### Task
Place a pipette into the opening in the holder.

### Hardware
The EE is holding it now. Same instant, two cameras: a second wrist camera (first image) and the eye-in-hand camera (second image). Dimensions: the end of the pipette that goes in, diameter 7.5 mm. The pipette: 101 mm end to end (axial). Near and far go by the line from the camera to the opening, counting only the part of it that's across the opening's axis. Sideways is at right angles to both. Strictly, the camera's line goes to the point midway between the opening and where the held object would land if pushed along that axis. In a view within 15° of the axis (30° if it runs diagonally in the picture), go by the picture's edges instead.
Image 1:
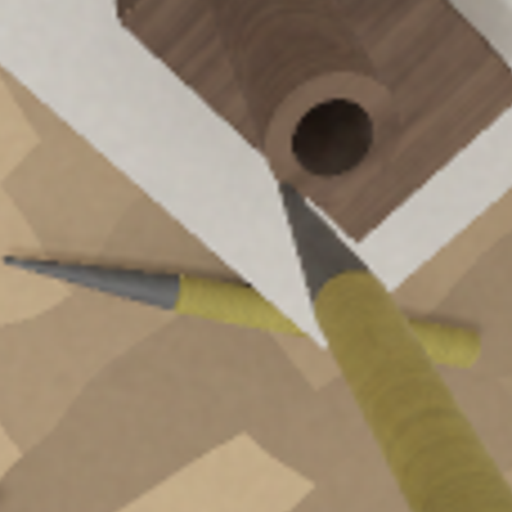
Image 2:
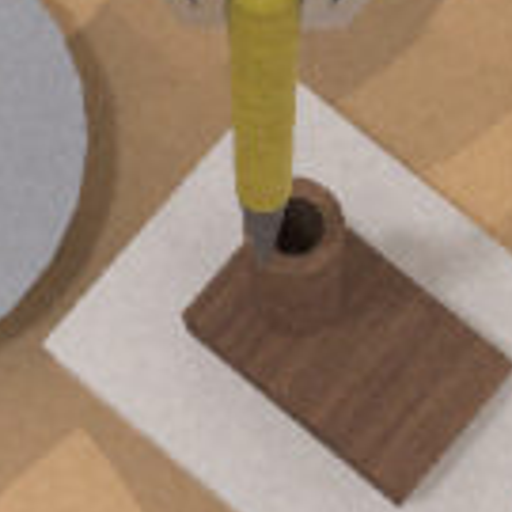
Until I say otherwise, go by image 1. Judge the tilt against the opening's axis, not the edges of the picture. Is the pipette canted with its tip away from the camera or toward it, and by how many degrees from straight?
Tip away from the camera, 3°
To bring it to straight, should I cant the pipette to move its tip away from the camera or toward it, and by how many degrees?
Tip toward the camera, 3°
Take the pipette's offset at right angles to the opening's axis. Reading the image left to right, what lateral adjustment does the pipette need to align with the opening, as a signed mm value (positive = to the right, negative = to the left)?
+7.4 mm
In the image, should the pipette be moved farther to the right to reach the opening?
Yes
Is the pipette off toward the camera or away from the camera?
away from the camera
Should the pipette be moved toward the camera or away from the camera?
toward the camera
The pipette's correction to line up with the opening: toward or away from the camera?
Toward
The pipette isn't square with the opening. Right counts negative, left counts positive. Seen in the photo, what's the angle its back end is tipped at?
-3°
